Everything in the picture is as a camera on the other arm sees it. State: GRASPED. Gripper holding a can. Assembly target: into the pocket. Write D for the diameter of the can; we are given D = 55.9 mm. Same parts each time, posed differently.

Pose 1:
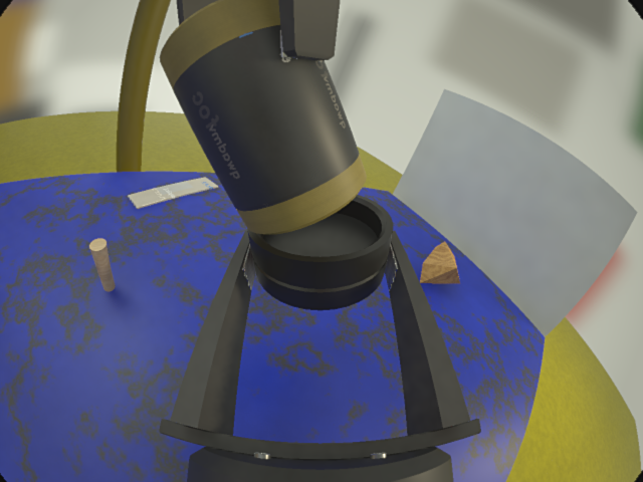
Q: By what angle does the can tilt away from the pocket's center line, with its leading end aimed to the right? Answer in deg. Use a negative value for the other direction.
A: 21.0
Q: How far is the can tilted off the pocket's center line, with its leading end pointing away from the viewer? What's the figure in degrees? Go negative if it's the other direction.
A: -0.8
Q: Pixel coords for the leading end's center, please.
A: (305, 197)
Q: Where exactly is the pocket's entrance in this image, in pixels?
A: (320, 216)

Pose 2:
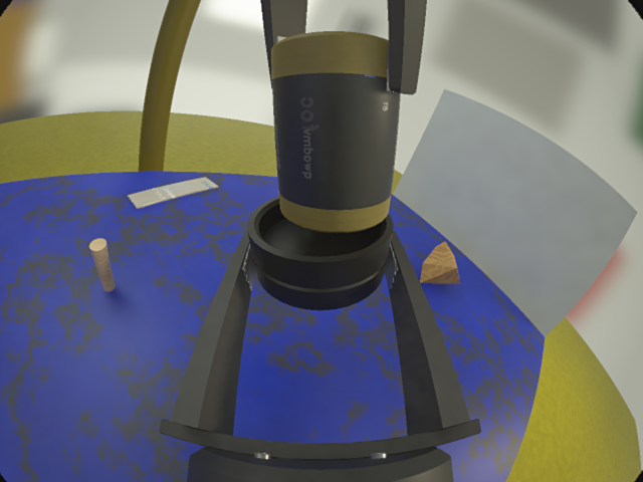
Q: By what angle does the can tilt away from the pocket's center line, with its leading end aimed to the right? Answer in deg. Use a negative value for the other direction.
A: 0.3
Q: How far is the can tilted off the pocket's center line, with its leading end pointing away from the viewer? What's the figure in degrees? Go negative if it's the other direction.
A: -0.2
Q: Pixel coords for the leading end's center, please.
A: (334, 207)
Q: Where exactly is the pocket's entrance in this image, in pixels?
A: (320, 216)

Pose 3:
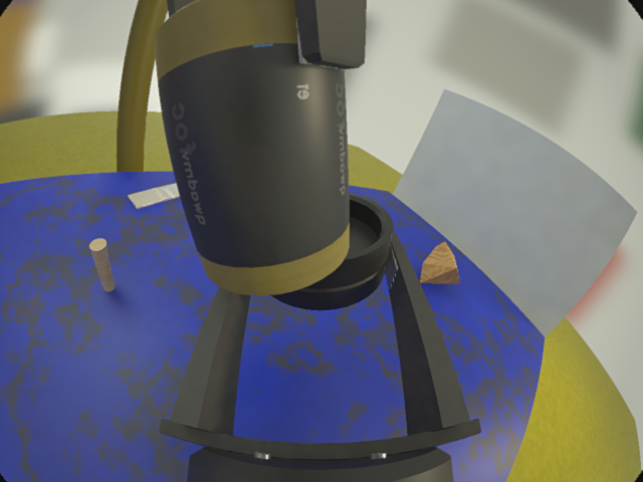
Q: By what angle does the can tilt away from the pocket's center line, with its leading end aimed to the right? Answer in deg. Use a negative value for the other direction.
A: 3.2
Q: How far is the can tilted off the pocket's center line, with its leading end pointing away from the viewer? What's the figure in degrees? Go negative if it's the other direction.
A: -3.3
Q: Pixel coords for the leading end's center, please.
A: (275, 248)
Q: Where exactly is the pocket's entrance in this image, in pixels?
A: (320, 216)

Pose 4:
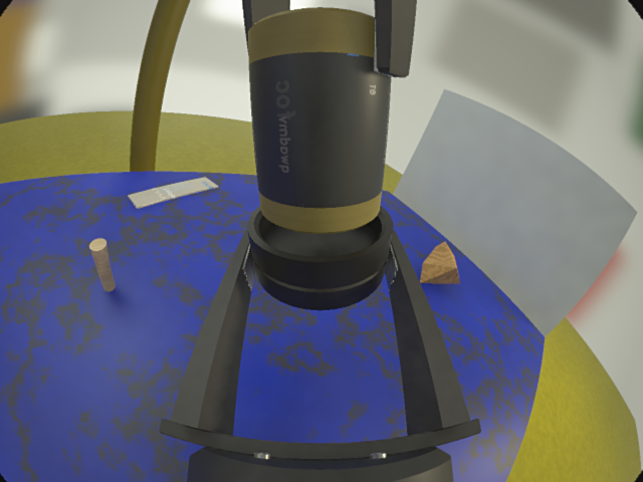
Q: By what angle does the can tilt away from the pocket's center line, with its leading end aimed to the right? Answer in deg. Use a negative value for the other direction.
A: 0.0
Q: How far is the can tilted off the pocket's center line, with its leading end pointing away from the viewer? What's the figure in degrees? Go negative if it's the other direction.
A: 0.0
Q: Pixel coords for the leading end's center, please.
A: (320, 205)
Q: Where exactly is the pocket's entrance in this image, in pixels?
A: (320, 216)

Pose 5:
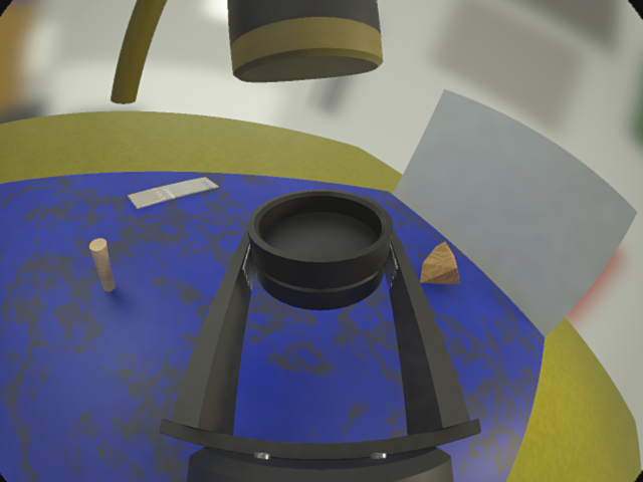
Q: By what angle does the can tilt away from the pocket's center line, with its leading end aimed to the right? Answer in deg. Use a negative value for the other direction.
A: 4.4
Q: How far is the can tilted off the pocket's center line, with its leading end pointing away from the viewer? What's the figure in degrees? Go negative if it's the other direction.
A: -3.8
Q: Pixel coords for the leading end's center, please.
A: (308, 71)
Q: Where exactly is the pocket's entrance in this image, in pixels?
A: (320, 216)

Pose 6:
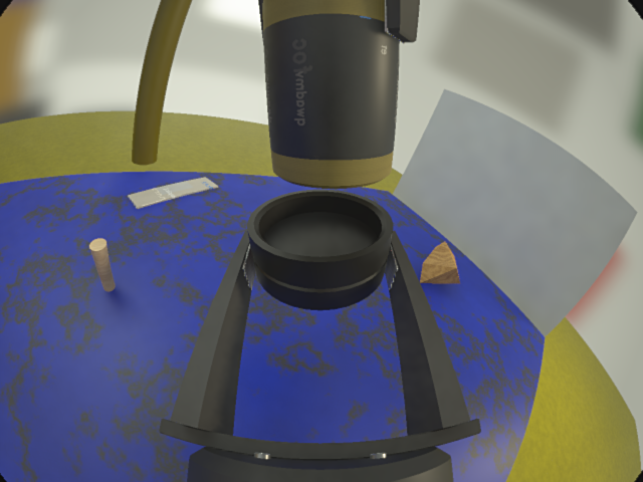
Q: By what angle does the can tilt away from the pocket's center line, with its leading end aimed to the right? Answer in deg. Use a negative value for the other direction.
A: 0.8
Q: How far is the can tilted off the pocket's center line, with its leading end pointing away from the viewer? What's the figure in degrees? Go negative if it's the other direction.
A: 1.6
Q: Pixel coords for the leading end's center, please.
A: (332, 167)
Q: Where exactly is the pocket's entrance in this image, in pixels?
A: (320, 216)

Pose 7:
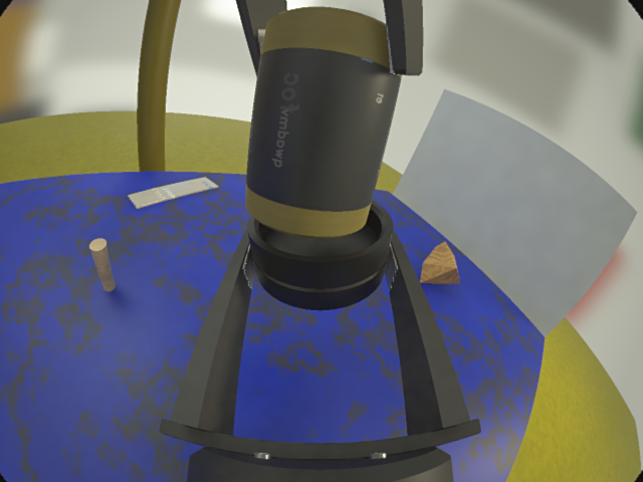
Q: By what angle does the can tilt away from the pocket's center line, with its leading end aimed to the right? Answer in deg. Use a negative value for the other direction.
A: -9.8
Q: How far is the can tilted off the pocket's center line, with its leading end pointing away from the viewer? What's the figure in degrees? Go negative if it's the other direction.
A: -3.3
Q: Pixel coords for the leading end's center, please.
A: (305, 209)
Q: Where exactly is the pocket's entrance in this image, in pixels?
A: (320, 216)

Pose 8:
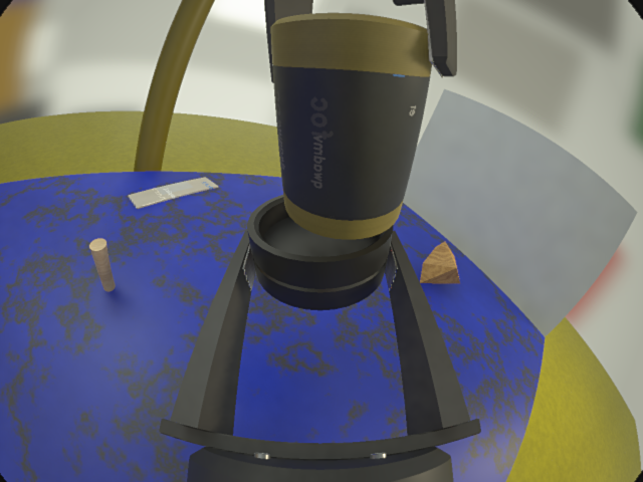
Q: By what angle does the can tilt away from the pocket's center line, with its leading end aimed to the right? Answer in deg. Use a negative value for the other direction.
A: -1.0
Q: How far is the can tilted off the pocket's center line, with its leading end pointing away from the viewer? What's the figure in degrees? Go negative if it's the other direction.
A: 12.3
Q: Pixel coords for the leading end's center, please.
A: (342, 201)
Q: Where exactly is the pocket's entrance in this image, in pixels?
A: (320, 216)
